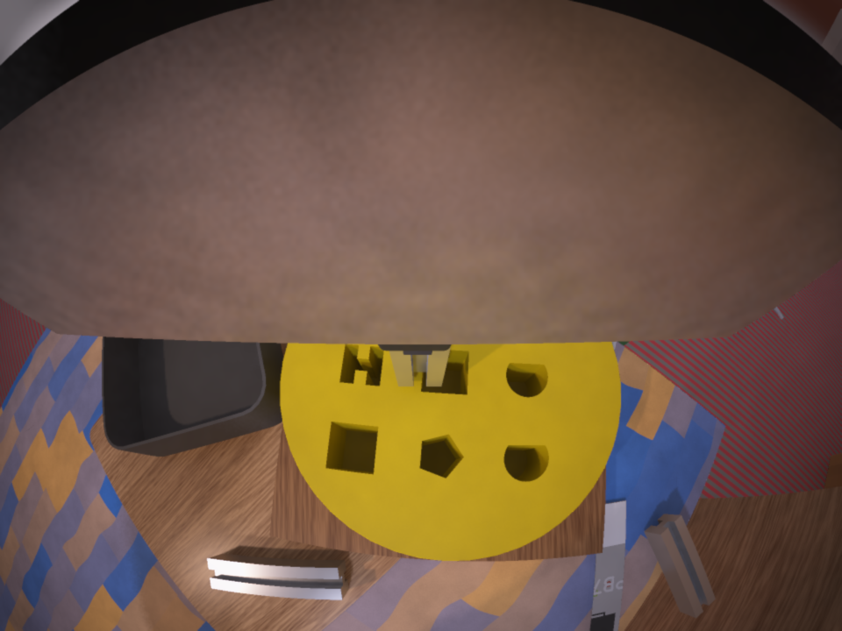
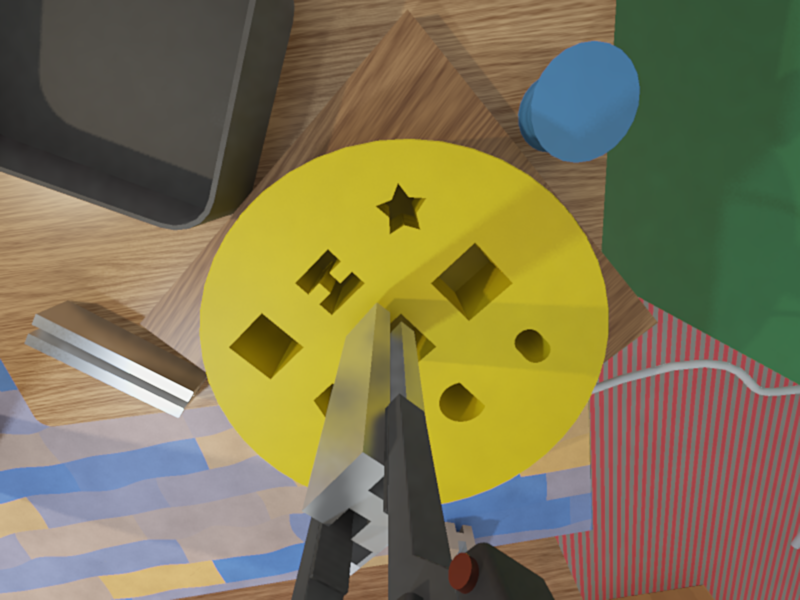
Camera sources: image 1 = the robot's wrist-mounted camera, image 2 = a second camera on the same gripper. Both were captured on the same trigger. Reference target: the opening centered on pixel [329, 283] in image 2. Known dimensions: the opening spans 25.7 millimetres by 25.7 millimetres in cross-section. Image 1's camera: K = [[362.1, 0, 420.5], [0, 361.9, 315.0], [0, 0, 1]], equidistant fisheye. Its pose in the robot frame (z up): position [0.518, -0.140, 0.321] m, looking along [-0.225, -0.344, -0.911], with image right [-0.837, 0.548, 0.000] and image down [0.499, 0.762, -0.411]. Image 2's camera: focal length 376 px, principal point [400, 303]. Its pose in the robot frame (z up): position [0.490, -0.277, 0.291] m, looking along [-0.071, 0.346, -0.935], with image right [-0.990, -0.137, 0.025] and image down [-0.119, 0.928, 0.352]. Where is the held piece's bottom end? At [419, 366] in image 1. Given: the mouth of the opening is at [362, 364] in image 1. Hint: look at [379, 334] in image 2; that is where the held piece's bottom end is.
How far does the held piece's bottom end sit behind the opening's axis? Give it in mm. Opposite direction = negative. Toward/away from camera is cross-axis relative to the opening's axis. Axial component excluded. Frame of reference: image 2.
19
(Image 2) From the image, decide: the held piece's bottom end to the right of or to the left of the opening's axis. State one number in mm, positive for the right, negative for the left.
32
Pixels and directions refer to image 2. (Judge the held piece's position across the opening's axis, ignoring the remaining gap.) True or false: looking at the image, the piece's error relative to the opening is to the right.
True
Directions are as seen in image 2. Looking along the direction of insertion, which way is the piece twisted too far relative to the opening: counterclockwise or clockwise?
counterclockwise
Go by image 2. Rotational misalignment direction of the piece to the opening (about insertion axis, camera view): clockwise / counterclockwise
counterclockwise
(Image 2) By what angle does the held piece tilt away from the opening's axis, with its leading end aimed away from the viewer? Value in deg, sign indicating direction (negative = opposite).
0
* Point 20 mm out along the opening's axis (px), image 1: [356, 354]
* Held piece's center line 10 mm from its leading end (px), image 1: [419, 361]
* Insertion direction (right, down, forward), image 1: [0.00, 0.41, 0.91]
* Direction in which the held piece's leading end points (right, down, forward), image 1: [0.00, 0.41, 0.91]
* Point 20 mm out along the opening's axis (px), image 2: [323, 296]
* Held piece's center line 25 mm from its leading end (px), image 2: [378, 357]
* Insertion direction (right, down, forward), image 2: [-0.02, -0.35, 0.94]
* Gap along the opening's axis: 7 mm
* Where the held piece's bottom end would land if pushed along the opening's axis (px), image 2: [380, 328]
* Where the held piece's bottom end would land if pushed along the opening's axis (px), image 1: [419, 369]
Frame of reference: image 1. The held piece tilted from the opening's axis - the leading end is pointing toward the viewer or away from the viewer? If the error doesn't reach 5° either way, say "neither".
neither
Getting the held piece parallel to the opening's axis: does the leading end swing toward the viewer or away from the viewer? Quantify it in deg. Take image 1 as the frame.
0°
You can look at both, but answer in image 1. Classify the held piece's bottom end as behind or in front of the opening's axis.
In front
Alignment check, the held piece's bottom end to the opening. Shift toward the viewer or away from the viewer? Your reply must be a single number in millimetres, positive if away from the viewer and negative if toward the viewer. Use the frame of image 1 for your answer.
13
